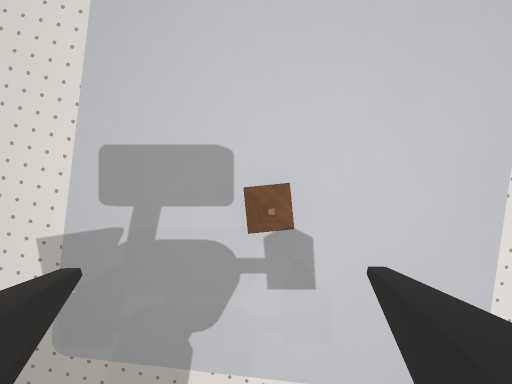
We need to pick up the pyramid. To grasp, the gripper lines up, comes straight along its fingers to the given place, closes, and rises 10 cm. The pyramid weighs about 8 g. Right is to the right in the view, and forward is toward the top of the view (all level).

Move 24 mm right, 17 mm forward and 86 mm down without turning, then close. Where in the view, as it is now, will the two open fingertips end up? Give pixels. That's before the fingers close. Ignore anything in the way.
(197, 207) and (346, 207)

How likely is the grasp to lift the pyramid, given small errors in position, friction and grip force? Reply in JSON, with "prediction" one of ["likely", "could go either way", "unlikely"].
{"prediction": "could go either way"}
